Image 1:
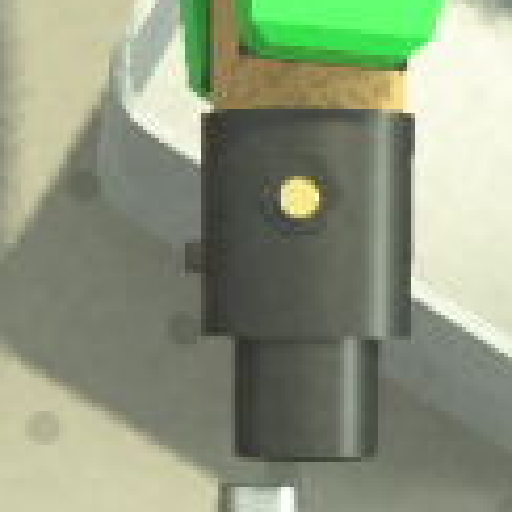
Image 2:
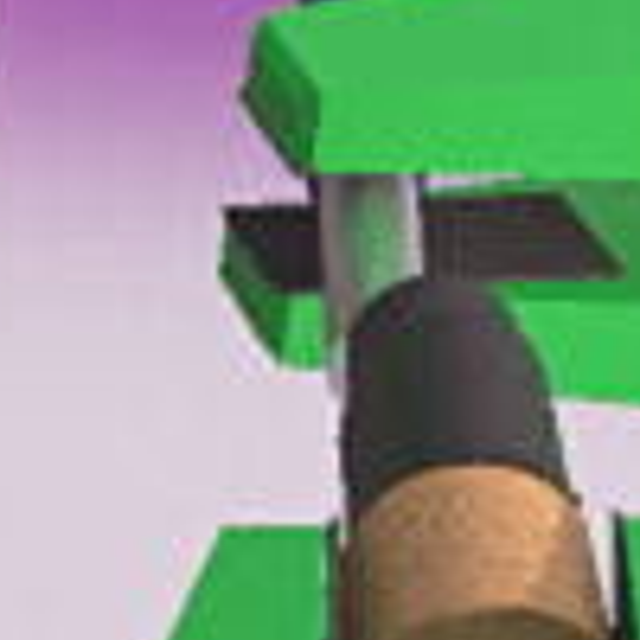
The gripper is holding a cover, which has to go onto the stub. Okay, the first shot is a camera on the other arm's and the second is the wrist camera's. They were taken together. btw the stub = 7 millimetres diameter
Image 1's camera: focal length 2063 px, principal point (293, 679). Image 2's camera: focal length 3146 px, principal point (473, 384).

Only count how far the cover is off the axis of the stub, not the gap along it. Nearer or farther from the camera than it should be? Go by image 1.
nearer
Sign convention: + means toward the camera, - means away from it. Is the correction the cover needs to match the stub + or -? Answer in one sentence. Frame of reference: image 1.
The correction is -.
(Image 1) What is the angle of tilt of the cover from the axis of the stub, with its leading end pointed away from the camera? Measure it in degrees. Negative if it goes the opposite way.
2
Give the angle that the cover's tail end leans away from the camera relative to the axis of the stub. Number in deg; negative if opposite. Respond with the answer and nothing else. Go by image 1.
-2
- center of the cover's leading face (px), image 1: (304, 456)
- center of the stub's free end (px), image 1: (261, 485)
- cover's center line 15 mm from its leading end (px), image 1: (306, 261)
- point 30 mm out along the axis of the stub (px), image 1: (273, 99)
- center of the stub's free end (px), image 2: (379, 370)
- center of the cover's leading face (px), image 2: (433, 349)
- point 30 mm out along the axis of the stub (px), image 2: (397, 622)
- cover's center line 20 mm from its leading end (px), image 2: (458, 518)
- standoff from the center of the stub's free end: 2.6 mm
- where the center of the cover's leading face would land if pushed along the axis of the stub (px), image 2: (431, 331)
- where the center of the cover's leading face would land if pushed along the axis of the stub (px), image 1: (303, 489)
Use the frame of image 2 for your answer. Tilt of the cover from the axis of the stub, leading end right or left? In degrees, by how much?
1° left
